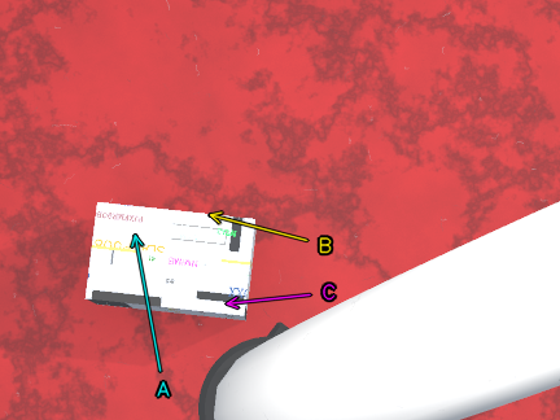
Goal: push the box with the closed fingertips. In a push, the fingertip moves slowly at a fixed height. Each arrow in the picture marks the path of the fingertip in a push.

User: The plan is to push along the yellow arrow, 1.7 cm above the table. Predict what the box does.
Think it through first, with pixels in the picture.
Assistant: The push goes from (307, 240) to (210, 215).
In the picture, it goes mostly left.
The center of mass is at (173, 262).
The push's line passes above the center of mass.
Pushing left, above the center of mass, turns it counterclockwise.
Answer: It slides, and turns counterclockwise by about 25° (seen from above).
